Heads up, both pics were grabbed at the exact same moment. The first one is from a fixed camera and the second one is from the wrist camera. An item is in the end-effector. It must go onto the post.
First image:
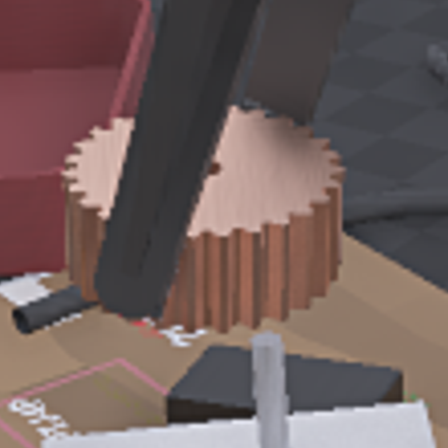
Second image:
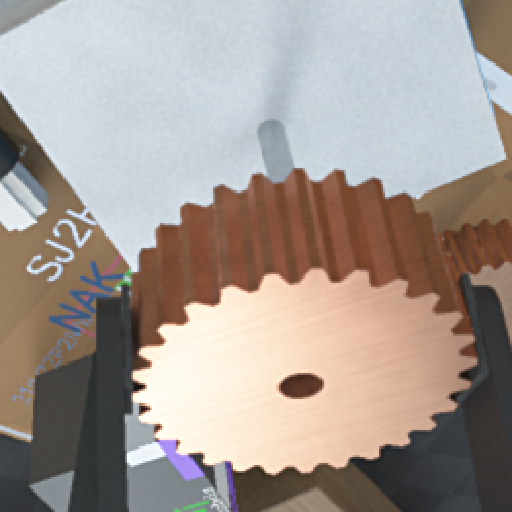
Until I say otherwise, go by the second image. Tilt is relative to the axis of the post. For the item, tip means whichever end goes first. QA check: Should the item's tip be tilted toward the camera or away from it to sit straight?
The tip should be tilted 5° away from the camera.
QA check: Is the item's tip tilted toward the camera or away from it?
The tip is tilted 5° toward the camera.
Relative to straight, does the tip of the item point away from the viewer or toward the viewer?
toward
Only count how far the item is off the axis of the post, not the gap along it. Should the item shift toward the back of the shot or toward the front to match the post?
Toward the back
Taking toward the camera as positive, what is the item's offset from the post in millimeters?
9 mm
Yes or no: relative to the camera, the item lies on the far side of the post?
No
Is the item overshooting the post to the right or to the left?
left
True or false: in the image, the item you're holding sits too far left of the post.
True
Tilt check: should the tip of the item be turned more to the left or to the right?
left
